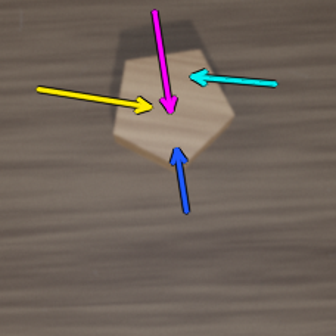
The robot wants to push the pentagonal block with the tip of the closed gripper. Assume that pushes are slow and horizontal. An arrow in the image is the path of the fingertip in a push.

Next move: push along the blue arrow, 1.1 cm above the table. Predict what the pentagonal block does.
It slides along with almost no turn.
